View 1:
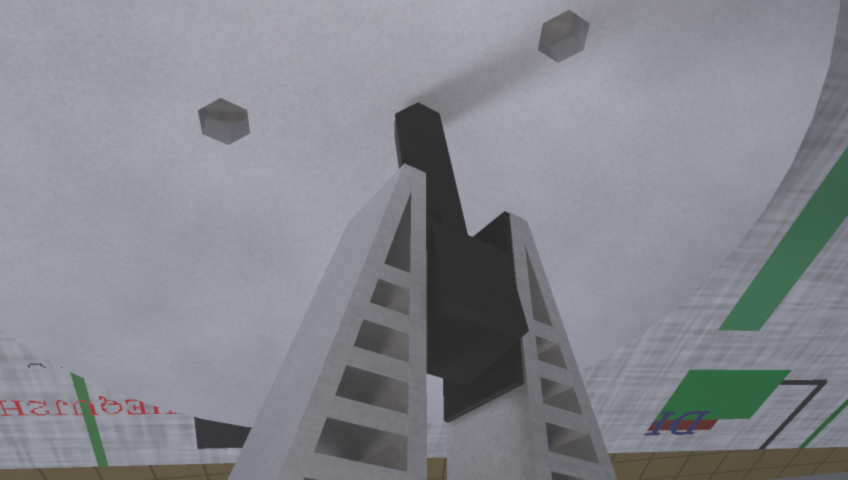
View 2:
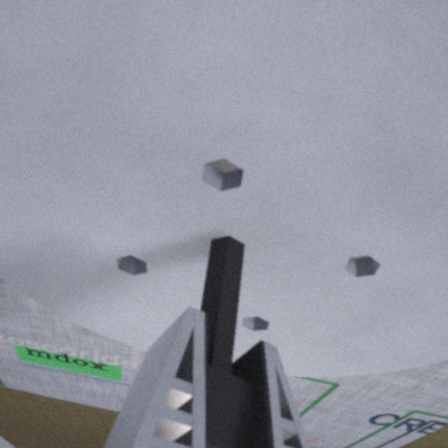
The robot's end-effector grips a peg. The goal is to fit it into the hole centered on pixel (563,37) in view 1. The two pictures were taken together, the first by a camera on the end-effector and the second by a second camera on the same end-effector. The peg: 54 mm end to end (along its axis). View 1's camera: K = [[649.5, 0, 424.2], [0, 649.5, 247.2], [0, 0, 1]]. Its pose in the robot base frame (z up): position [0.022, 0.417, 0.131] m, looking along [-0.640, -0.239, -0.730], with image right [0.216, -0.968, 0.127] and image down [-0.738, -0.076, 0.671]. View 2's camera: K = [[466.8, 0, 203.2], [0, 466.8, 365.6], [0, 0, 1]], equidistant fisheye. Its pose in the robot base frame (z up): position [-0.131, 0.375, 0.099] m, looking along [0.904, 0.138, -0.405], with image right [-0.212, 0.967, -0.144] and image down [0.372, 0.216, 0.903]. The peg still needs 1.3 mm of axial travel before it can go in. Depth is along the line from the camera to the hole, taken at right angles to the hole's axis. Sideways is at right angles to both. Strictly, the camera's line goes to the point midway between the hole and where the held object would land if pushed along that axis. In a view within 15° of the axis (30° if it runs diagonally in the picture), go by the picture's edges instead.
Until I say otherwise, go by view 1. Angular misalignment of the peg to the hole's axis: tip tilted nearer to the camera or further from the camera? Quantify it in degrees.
Nearer, 1°
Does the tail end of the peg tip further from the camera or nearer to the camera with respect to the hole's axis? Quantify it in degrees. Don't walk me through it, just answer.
Further, 1°
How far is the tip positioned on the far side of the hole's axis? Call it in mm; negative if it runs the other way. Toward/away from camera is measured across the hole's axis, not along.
2.9
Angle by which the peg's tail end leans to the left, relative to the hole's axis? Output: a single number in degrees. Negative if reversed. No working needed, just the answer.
1
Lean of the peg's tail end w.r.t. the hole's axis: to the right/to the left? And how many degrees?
Left, 1°
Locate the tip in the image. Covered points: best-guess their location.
(416, 122)
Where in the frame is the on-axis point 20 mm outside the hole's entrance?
(599, 91)
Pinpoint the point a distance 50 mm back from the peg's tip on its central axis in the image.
(453, 326)
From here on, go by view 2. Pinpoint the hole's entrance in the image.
(132, 265)
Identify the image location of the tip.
(227, 246)
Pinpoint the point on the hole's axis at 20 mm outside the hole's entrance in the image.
(115, 325)
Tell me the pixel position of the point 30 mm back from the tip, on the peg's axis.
(213, 350)
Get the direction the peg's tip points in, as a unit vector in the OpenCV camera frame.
[0.13, -0.89, 0.43]
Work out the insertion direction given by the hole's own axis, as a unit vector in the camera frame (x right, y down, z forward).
[0.14, -0.90, 0.40]
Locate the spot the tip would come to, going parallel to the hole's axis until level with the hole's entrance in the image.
(228, 242)
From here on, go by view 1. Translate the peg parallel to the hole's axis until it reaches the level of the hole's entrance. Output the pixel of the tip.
(415, 119)
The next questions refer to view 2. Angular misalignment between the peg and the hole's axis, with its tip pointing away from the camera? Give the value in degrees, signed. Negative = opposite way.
2
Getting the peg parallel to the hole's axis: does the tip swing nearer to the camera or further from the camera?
Nearer
